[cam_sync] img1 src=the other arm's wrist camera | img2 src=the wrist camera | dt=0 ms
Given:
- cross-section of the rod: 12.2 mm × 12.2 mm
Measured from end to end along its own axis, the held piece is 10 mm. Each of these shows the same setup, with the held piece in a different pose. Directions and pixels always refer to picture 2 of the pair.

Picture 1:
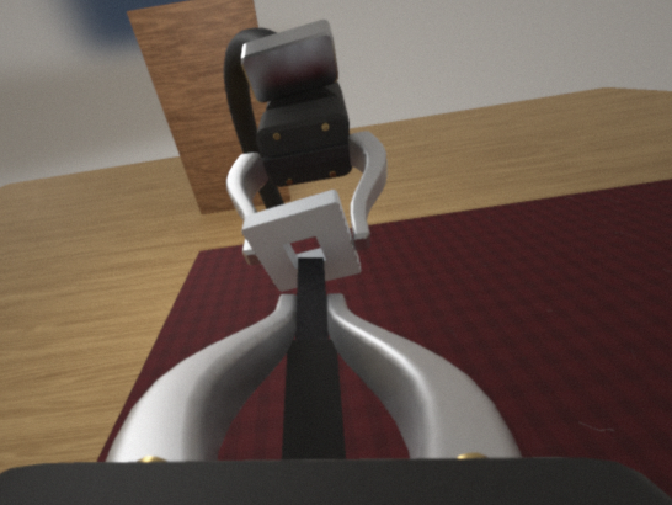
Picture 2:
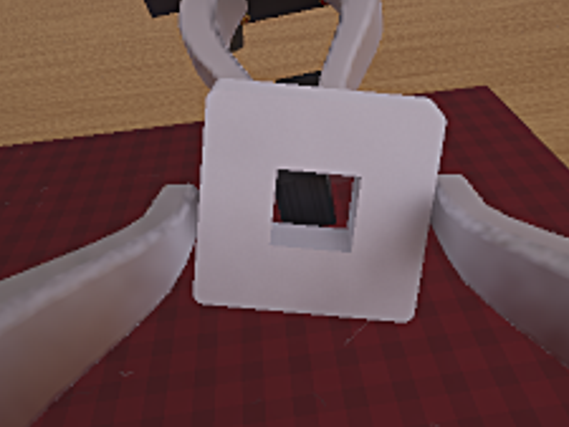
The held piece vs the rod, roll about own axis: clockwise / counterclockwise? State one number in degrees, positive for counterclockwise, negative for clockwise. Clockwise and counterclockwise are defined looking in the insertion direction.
-18

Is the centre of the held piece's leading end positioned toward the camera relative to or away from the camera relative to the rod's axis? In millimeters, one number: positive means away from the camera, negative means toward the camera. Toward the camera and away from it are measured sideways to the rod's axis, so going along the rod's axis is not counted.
-5

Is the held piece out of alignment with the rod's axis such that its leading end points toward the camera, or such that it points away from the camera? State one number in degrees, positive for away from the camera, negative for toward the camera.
0

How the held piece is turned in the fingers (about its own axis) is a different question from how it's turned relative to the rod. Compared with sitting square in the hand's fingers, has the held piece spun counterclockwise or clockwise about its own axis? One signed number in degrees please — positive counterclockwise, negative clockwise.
-8

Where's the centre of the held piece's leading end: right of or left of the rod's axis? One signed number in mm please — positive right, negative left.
2

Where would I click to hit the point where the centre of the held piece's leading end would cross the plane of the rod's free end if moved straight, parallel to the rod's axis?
[313, 182]

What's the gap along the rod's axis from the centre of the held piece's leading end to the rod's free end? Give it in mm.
4 mm

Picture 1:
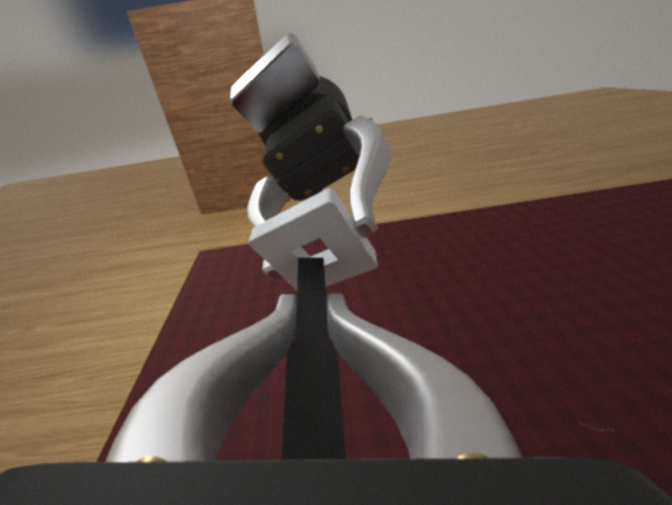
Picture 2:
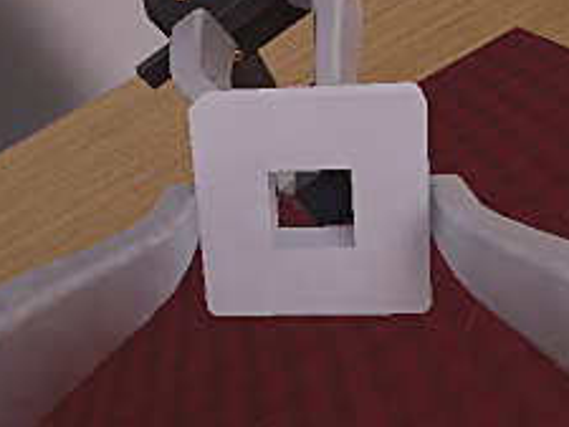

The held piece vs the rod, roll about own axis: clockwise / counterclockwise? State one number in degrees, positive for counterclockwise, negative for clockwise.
-32

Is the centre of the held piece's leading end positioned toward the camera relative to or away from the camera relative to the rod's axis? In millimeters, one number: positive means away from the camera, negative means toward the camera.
-3

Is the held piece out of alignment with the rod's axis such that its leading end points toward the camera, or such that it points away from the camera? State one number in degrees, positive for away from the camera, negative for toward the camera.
-1

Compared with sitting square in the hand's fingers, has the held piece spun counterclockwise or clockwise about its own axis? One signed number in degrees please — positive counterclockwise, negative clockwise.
1

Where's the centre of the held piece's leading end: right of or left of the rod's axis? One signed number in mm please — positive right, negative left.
-4

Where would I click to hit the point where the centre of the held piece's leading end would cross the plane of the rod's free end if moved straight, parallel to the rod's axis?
[314, 186]

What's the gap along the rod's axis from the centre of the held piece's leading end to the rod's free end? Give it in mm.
3 mm

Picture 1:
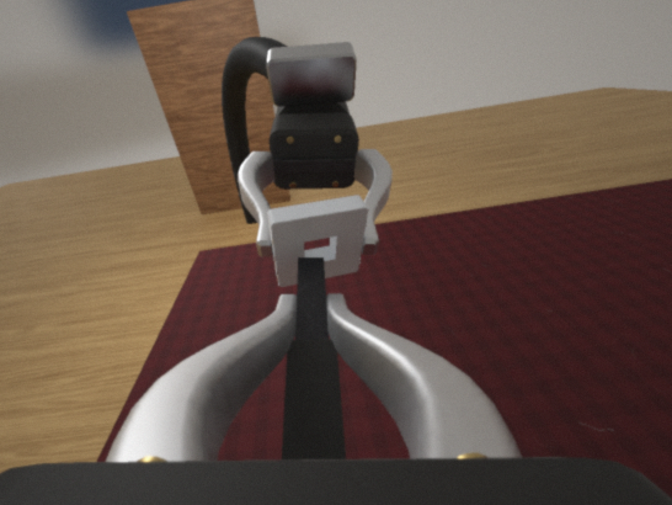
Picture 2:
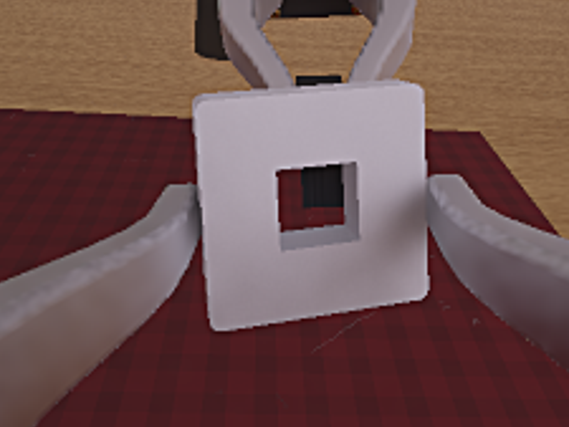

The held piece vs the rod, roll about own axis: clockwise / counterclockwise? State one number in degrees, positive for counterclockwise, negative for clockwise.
0

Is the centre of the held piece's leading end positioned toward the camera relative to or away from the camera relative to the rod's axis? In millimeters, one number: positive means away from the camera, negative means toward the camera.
-1

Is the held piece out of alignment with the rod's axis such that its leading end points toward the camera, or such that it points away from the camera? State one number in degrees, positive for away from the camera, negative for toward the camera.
3

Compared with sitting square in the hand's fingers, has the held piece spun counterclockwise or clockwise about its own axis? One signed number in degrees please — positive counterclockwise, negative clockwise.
0

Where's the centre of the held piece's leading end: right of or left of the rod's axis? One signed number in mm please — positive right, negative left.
-5

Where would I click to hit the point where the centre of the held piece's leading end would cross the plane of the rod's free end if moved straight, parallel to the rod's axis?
[306, 177]

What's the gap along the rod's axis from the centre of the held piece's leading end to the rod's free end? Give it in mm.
9 mm
